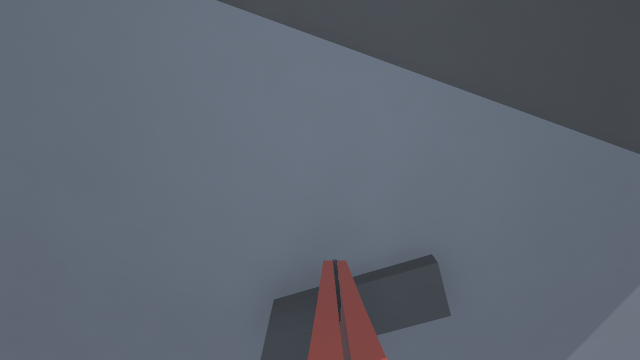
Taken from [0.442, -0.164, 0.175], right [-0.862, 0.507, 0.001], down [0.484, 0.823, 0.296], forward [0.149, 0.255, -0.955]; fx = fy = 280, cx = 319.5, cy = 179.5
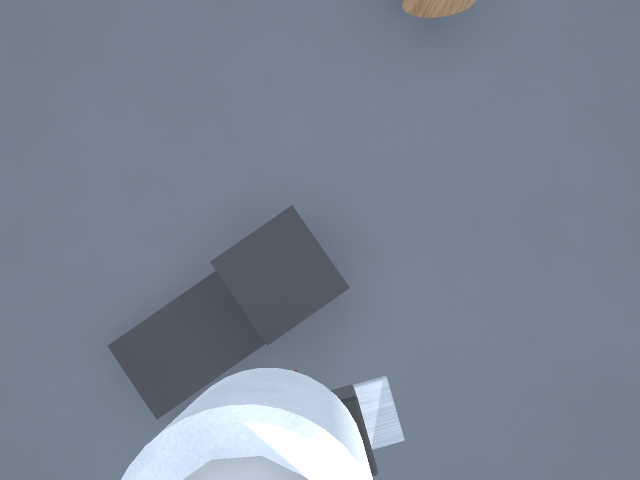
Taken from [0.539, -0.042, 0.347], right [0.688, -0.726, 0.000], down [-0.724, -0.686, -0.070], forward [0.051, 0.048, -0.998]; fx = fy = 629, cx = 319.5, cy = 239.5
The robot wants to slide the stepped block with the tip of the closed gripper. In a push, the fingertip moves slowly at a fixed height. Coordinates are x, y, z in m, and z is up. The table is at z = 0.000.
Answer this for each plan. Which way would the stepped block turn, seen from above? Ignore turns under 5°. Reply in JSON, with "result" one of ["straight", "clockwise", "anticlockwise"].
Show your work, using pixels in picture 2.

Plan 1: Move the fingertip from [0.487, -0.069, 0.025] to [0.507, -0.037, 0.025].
Center of mass: [261, 291]
Path: [288, 395] to [268, 324]
The line of the push goes through the center of mass.
That leaves almost no lever to turn it.
Answer: {"result": "straight"}
